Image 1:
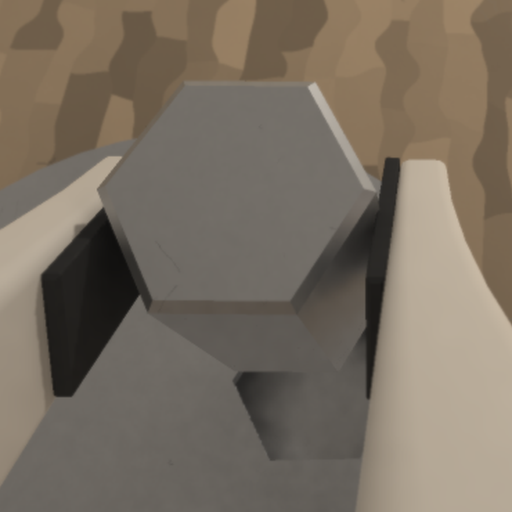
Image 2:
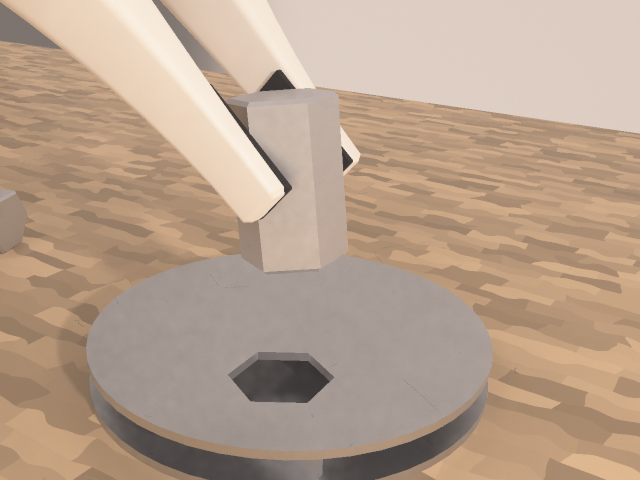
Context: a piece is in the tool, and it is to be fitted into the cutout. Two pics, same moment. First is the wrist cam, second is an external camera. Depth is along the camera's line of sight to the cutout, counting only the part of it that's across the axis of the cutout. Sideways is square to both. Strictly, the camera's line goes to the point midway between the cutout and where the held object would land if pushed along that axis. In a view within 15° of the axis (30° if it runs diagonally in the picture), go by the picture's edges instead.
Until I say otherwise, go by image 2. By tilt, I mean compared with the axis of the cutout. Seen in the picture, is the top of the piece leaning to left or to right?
left
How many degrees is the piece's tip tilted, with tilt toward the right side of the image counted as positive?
6.0°
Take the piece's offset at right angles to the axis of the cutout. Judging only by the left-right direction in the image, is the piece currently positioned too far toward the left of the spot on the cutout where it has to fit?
No
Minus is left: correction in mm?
-3.7 mm
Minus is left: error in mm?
3.7 mm
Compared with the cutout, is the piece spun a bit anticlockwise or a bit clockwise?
clockwise
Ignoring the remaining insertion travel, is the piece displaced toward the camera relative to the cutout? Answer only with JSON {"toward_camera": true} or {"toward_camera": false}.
{"toward_camera": true}
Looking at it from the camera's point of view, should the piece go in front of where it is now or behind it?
behind
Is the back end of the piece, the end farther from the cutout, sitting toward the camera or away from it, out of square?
Away from it
